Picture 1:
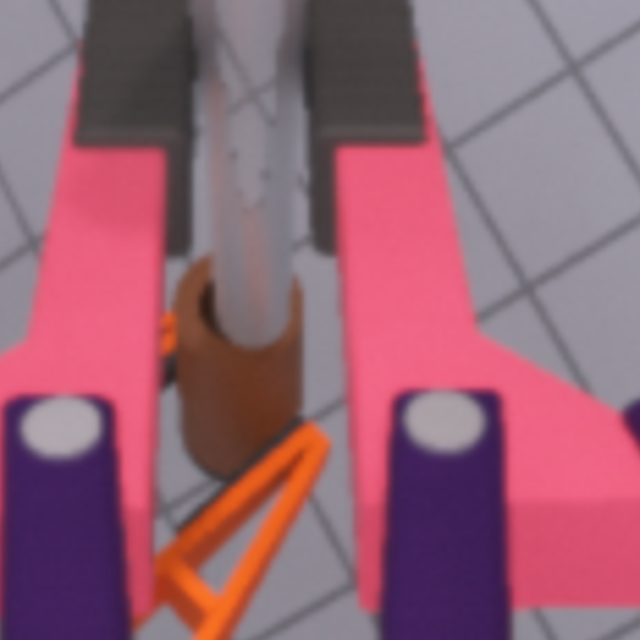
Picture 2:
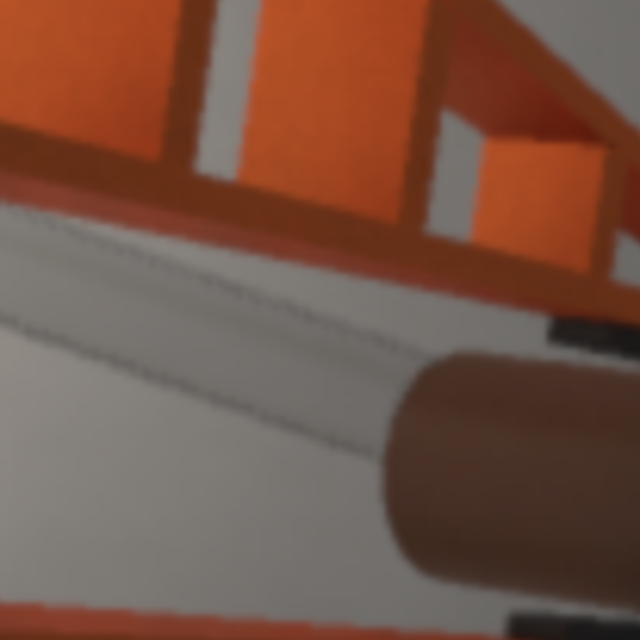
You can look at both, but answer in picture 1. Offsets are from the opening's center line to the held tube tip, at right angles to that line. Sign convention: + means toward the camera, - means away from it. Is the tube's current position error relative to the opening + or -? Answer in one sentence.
The error is +.
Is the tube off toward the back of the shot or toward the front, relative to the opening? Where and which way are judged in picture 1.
Toward the front
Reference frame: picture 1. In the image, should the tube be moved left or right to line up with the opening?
Left
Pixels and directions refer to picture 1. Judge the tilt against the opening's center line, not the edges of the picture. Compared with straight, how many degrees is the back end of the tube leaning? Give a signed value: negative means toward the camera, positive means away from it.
-15.9°
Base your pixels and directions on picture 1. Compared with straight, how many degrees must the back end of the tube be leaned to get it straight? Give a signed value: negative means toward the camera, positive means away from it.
+15.9°
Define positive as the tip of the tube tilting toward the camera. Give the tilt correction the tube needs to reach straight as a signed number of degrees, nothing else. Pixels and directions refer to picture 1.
15.9
